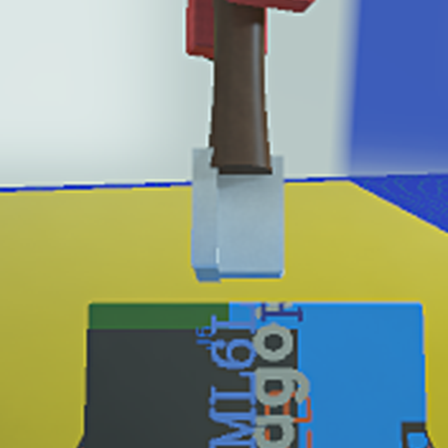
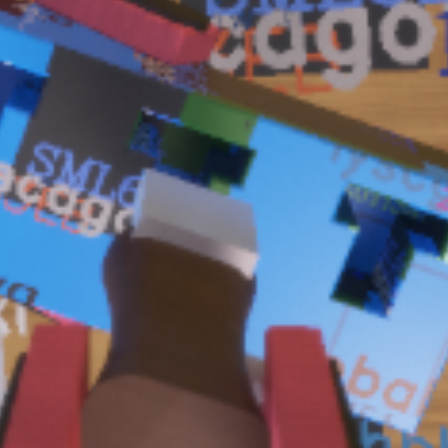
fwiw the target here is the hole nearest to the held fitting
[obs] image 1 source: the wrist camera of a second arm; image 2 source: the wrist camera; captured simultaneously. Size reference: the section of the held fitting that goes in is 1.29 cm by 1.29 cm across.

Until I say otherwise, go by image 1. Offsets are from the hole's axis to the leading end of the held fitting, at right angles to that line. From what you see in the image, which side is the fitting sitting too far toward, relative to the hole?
The right
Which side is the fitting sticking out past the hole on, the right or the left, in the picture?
right
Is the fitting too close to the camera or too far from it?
Too far
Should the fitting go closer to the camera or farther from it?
Closer
